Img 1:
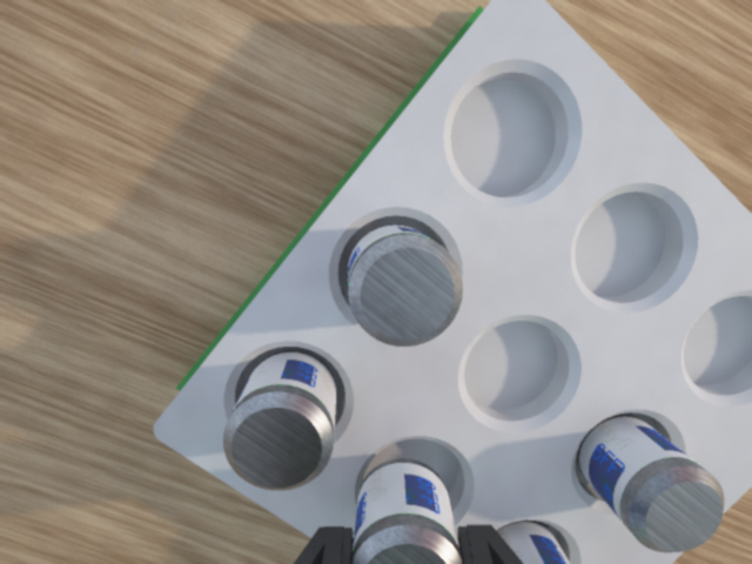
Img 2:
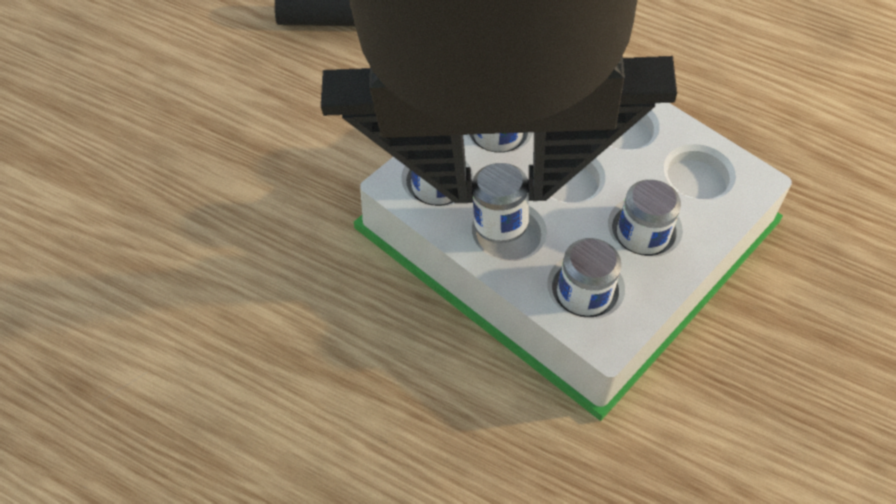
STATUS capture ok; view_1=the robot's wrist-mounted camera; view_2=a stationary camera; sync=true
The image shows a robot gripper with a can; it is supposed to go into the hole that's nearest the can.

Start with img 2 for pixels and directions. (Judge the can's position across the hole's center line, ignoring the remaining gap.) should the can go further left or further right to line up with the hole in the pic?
further right
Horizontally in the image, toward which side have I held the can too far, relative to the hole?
The left.
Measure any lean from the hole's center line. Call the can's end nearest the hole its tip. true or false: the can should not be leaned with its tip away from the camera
false
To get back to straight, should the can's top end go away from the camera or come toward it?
Toward
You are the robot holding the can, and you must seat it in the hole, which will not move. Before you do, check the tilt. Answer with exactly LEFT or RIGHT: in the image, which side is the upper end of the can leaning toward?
LEFT
